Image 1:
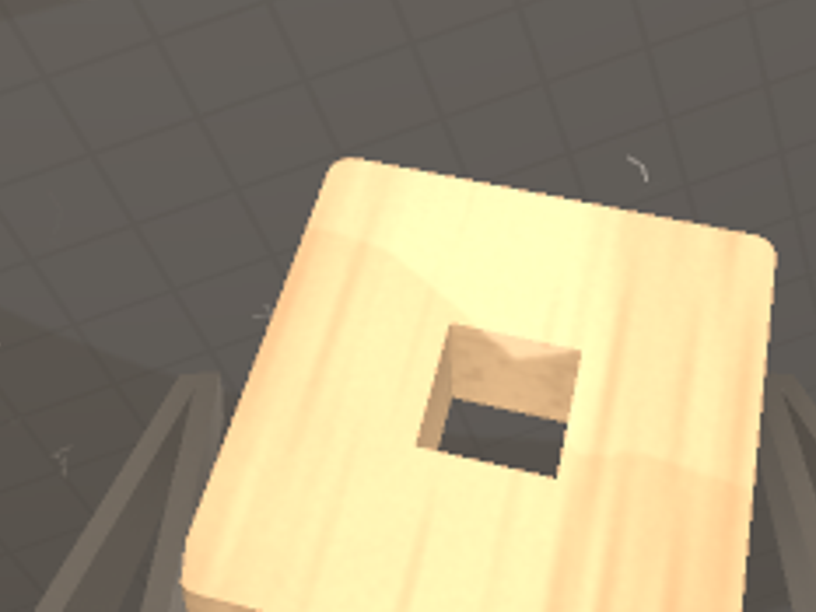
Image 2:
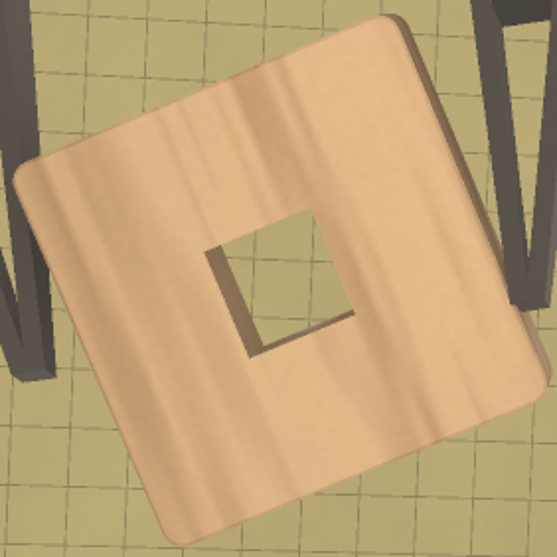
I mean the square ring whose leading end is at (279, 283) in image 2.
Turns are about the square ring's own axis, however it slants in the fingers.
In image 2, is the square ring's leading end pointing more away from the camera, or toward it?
toward
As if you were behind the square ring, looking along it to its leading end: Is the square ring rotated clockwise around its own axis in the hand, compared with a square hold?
yes
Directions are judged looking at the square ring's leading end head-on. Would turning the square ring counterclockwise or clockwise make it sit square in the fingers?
clockwise
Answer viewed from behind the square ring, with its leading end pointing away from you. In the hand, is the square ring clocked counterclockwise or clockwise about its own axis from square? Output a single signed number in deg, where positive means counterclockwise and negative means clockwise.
-14
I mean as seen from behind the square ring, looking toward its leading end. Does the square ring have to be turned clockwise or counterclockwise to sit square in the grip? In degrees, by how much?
counterclockwise, 14 degrees
